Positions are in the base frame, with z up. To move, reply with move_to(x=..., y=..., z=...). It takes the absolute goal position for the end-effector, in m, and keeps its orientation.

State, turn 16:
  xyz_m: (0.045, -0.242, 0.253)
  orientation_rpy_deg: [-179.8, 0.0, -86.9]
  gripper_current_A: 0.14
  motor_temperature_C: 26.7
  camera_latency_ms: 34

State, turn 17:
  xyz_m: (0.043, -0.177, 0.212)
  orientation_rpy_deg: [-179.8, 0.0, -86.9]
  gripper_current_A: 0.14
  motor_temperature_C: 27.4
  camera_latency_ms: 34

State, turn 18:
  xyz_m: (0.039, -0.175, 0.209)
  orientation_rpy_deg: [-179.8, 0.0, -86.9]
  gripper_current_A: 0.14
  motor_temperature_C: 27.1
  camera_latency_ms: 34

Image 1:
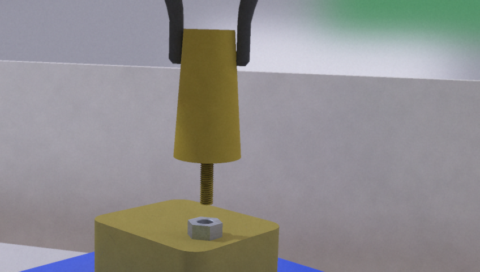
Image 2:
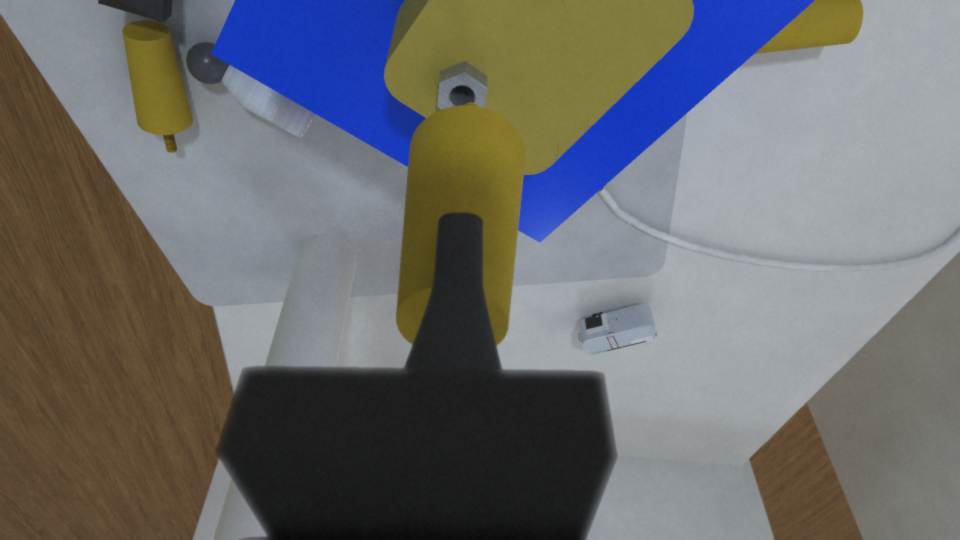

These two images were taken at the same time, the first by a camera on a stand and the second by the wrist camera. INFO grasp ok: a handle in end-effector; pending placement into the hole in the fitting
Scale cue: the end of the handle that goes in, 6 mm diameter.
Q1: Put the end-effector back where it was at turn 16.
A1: move_to(x=0.045, y=-0.242, z=0.253)
